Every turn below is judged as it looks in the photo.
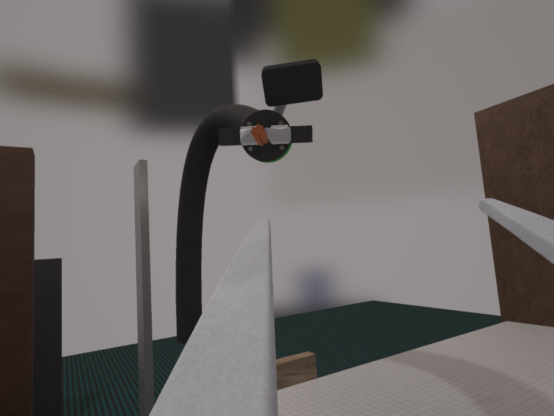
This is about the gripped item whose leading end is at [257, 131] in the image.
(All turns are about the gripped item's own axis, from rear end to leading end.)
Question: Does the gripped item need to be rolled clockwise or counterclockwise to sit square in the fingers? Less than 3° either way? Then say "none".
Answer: Counterclockwise

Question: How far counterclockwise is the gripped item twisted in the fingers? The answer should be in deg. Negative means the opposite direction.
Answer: -19
